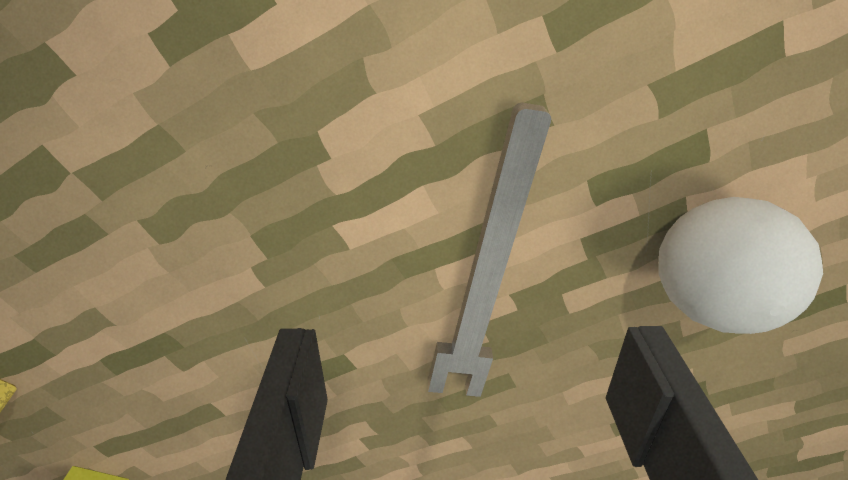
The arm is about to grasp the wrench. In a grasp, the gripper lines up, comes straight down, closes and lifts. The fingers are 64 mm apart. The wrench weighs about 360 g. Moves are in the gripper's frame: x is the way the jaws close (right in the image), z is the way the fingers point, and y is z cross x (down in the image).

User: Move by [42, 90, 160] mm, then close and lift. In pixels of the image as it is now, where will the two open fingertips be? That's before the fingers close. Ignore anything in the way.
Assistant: [455, 264] and [559, 264]

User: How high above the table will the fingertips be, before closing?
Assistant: 5 mm

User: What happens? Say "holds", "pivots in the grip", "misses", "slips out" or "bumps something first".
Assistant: holds

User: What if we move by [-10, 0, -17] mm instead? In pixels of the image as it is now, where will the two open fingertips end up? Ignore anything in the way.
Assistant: [252, 436] and [593, 433]

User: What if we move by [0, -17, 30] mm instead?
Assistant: [335, 224] and [588, 223]

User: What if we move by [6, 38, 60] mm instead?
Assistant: [379, 311] and [551, 310]

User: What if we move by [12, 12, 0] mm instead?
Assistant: [382, 401] and [656, 399]
